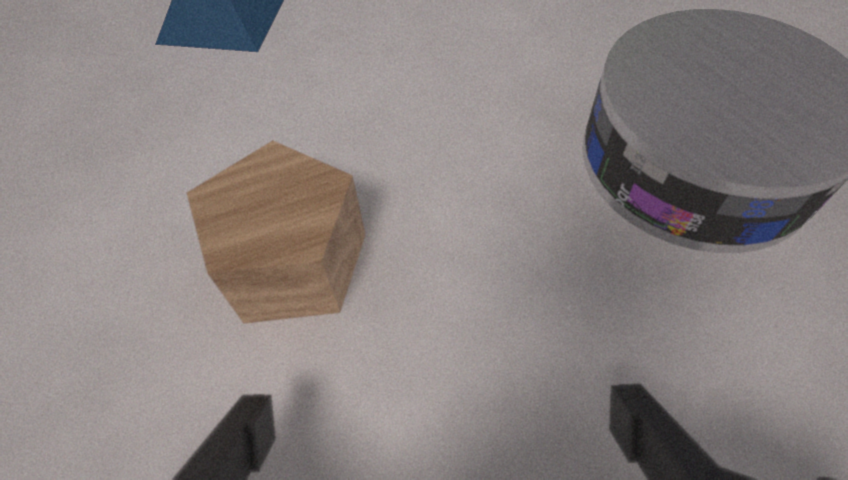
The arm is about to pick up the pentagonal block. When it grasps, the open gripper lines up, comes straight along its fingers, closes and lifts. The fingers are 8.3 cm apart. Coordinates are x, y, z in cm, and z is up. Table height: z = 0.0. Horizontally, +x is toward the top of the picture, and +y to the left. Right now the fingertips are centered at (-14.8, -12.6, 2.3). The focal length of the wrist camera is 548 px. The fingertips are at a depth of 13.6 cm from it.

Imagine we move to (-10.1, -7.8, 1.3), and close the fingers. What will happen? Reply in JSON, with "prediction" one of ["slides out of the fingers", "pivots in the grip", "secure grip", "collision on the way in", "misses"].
{"prediction": "secure grip"}
